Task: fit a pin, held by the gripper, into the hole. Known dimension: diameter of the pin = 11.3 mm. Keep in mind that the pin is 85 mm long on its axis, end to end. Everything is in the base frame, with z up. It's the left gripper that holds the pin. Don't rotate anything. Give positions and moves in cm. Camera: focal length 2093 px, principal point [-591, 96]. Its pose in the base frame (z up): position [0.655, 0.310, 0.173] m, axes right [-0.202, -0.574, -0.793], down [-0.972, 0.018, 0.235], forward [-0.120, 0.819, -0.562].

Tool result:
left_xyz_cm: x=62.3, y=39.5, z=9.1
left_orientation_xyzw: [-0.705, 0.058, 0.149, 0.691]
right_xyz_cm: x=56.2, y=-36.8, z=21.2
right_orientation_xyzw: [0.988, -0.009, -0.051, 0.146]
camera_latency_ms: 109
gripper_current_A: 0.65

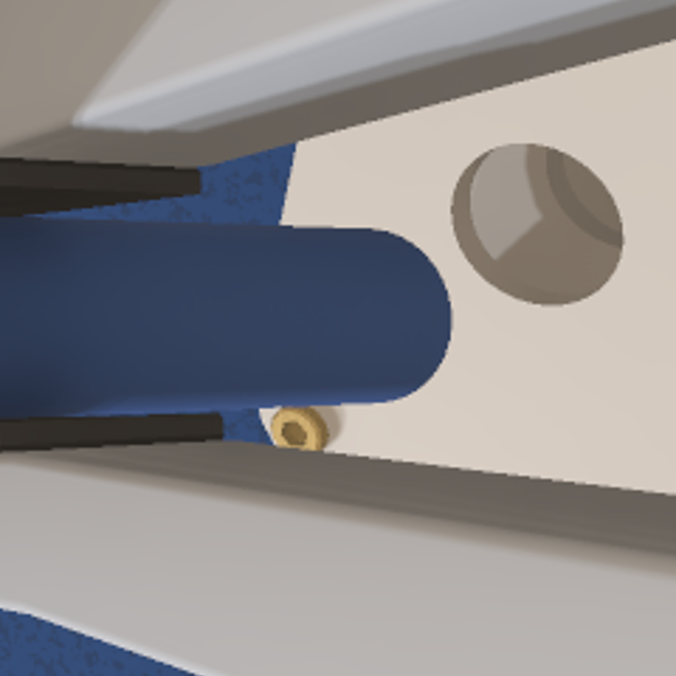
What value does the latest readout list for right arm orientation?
[0.988, -0.009, -0.051, 0.146]
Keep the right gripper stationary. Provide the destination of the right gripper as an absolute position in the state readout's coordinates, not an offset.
x=56.2, y=-36.8, z=21.2
